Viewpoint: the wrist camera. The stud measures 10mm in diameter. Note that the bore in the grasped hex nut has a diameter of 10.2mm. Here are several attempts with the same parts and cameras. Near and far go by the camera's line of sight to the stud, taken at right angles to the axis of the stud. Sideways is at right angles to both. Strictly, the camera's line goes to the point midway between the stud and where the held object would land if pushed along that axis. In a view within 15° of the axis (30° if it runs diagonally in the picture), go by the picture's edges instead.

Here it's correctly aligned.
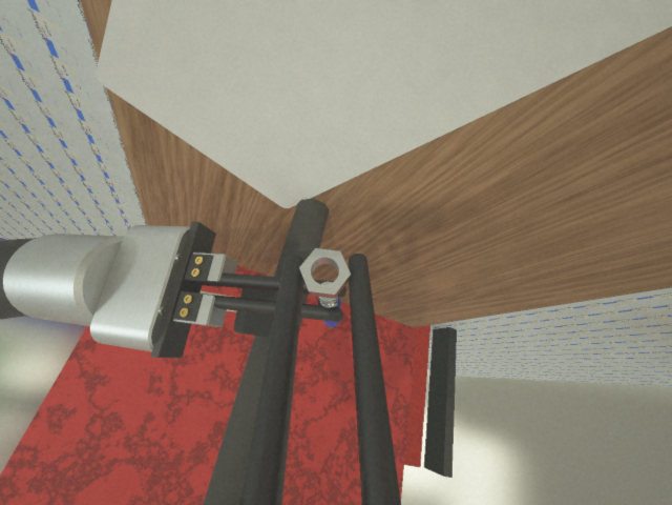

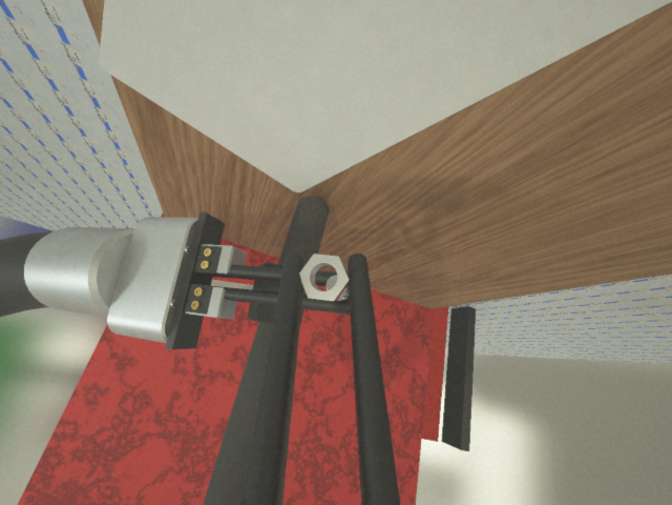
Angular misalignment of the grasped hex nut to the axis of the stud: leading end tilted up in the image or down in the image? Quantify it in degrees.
up, 6°

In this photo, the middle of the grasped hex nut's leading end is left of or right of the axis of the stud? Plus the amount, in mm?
left, 2.1 mm

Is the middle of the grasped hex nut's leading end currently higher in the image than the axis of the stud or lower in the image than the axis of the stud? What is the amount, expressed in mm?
lower, 0.5 mm

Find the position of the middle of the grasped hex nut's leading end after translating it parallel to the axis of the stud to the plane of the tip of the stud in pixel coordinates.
(331, 286)

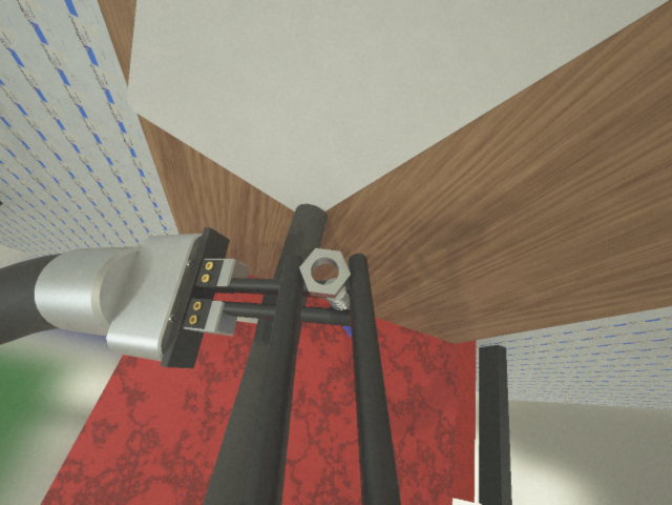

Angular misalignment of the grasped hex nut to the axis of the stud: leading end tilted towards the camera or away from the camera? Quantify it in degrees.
away, 6°

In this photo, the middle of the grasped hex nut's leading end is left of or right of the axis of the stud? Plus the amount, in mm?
left, 0.7 mm

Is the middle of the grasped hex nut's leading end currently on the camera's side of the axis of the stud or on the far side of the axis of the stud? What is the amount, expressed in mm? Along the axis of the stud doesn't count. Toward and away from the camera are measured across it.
far side, 1.8 mm

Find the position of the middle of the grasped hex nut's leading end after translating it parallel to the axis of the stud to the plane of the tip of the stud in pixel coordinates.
(331, 286)

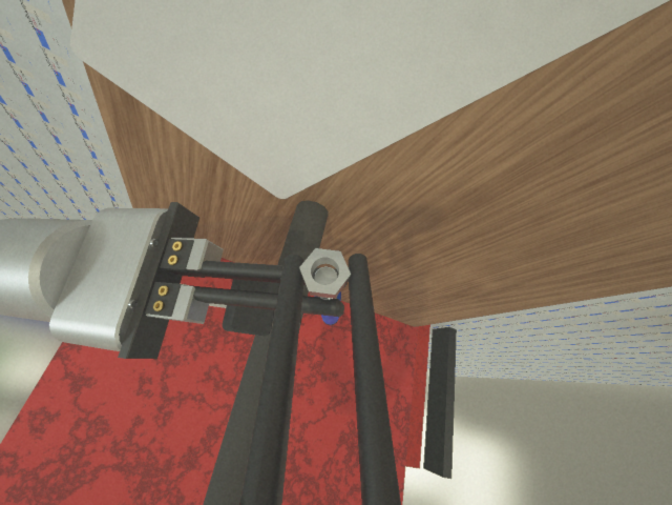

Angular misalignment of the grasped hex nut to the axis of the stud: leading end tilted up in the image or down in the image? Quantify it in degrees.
0°

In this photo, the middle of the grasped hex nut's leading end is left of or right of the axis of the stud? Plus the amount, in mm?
0.0 mm

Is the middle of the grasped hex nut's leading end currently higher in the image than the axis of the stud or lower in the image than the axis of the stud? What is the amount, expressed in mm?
lower, 0.1 mm

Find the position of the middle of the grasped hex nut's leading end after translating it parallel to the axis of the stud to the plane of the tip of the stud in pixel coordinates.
(325, 278)

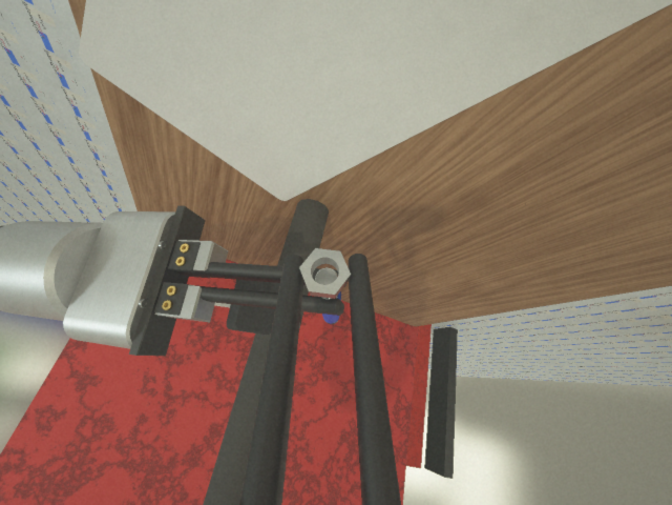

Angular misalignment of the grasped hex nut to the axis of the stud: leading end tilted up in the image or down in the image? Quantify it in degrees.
0°

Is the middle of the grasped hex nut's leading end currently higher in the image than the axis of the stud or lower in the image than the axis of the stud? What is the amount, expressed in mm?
lower, 1.5 mm

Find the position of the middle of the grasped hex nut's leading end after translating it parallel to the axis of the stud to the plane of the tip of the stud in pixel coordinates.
(326, 282)

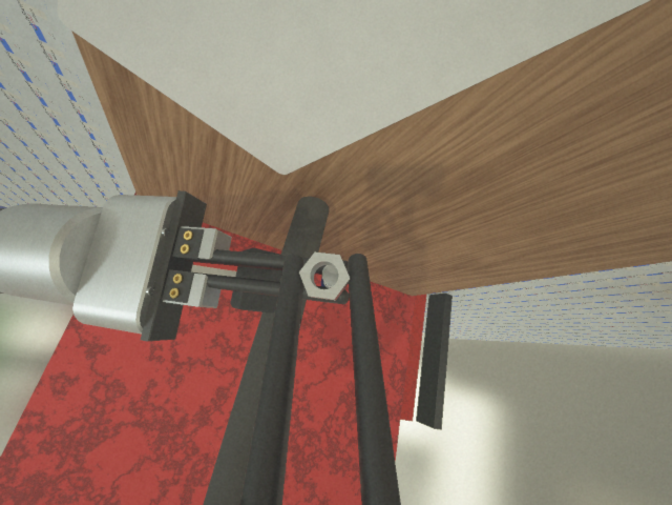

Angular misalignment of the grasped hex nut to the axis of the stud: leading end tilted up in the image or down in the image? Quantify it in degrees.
0°

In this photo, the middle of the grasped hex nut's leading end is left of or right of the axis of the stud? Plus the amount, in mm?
left, 2.5 mm

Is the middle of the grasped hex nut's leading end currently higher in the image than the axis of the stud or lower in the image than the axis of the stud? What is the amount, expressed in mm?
lower, 2.9 mm

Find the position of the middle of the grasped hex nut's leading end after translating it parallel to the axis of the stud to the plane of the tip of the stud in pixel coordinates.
(327, 281)
